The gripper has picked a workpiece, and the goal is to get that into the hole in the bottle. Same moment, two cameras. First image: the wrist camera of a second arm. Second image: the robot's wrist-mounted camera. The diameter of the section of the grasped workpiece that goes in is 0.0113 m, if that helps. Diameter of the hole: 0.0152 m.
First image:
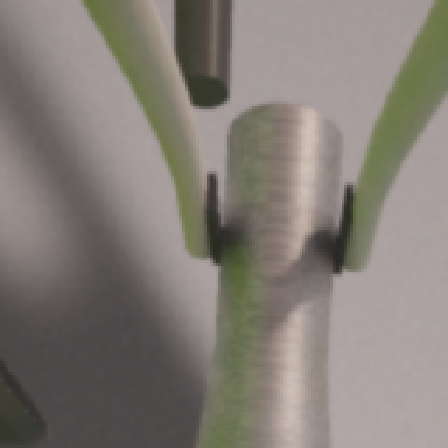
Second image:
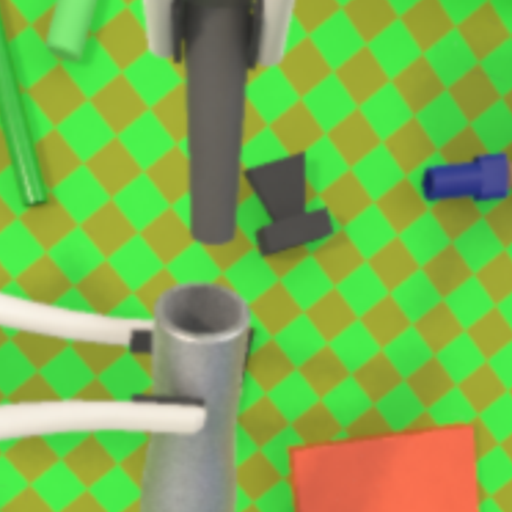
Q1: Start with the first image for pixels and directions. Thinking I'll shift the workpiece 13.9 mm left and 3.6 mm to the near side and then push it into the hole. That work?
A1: Not yet. That move goes the wrong way. Swing the workpiece's rear end 3° right and 2° to the far side, pivoting on its tip. Shift the workpiece 13.9 mm right and 3.6 mm to the near side. Then push it straight in.
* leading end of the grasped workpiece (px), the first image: (202, 92)
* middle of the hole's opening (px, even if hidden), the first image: (285, 139)
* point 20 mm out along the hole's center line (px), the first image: (294, 9)
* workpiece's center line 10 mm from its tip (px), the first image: (203, 25)
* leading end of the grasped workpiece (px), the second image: (213, 233)
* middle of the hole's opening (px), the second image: (202, 309)
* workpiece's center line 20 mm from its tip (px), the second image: (215, 132)
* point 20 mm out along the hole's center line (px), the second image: (209, 217)
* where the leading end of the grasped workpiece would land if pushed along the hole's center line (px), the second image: (210, 267)
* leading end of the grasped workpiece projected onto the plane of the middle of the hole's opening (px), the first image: (199, 142)
